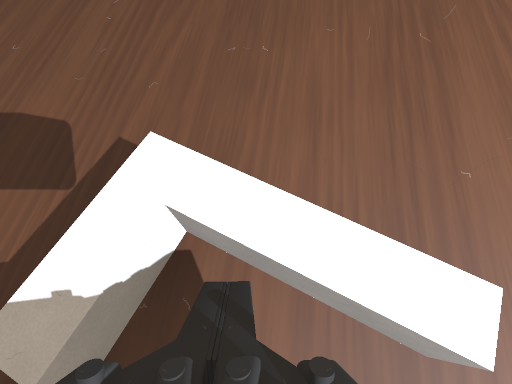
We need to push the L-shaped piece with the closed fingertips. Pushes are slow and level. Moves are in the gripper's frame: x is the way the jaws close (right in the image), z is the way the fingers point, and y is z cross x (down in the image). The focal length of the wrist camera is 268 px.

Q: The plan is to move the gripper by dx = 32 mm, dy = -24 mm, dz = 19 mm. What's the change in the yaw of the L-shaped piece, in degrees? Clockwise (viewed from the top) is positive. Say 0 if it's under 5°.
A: -20

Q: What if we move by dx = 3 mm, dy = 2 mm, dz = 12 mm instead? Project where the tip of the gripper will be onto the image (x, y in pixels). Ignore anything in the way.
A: (240, 290)

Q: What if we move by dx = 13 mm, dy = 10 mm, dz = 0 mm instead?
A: (270, 333)

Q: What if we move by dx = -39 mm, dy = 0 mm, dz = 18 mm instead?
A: (132, 277)

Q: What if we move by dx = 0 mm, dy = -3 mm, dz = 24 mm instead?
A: (234, 262)
